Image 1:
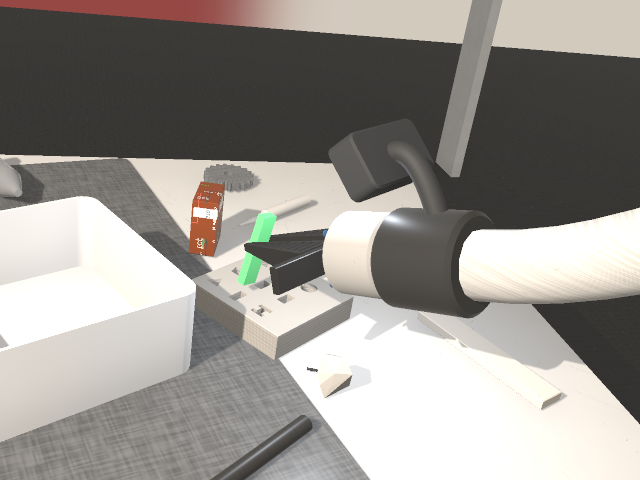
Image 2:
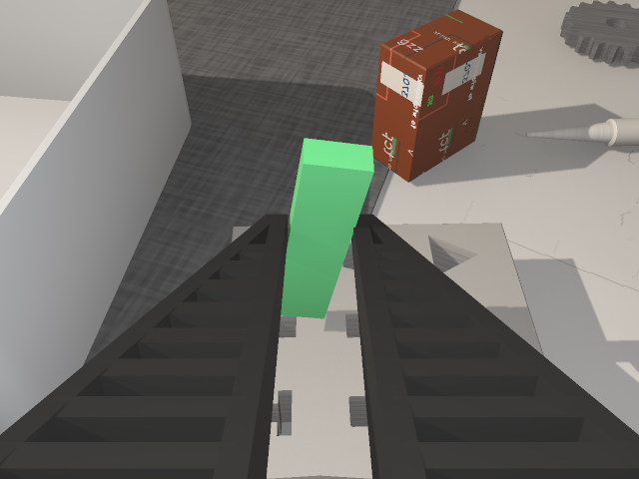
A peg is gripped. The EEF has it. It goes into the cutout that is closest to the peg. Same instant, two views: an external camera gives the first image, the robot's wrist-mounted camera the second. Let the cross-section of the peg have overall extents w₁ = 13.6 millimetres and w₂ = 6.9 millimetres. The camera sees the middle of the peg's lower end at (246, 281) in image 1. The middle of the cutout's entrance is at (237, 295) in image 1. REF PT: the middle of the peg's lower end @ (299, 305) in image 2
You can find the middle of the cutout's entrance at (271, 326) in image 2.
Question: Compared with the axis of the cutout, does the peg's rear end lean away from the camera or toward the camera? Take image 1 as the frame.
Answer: Away
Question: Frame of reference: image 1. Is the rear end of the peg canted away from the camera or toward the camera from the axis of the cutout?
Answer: Away
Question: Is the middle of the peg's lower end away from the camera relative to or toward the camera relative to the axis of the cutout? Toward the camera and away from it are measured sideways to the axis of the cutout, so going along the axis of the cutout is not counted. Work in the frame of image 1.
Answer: Away
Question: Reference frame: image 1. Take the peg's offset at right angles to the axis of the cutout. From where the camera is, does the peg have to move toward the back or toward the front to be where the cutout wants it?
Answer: front
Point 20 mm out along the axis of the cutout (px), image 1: (240, 273)
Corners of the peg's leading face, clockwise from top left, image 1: (237, 281), (249, 278), (255, 282), (243, 285)
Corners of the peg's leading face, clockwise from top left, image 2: (275, 292), (324, 297), (324, 318), (274, 314)
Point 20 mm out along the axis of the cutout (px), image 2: (266, 284)
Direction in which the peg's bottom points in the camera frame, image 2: [-0.15, 0.59, 0.79]
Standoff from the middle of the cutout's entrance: 9.4 mm
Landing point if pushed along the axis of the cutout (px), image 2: (300, 324)
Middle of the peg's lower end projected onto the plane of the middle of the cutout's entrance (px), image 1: (245, 292)
